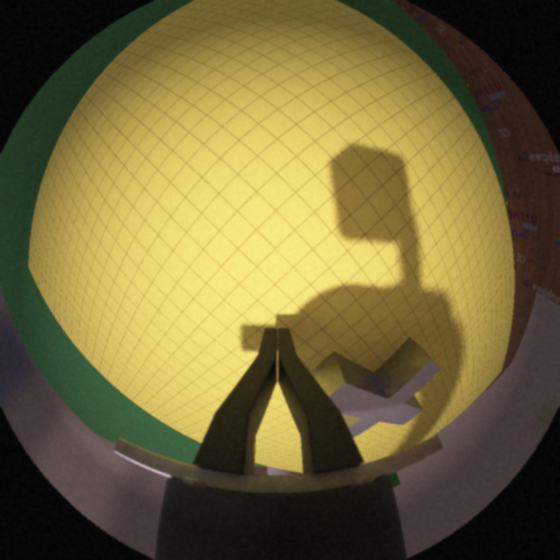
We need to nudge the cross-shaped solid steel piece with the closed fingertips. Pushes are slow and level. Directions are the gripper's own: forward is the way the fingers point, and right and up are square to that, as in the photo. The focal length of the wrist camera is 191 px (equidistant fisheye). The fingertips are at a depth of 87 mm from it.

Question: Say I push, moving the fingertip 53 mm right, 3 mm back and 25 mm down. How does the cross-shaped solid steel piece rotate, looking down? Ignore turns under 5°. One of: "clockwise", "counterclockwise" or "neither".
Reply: clockwise

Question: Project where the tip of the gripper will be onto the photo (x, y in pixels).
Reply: (367, 370)

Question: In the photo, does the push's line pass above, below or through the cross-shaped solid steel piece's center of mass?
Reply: Above it
